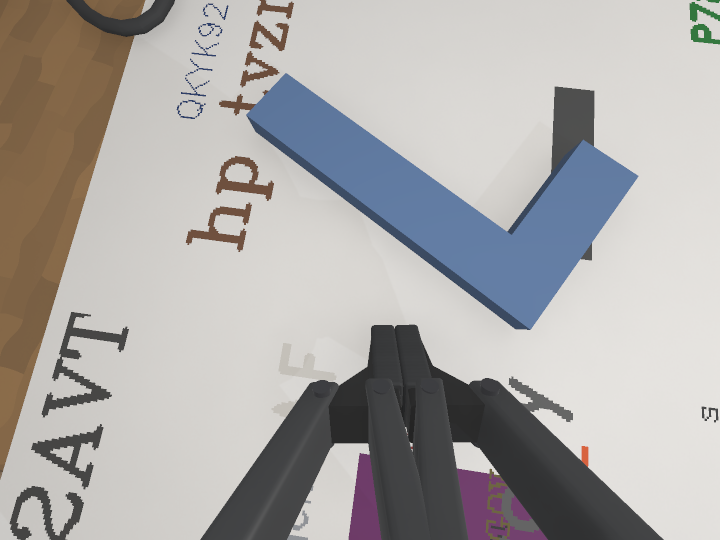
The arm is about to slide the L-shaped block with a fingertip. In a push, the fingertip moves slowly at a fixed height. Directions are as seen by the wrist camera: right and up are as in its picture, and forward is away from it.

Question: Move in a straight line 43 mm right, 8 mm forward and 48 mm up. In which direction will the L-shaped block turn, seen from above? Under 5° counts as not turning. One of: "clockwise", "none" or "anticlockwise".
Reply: anticlockwise
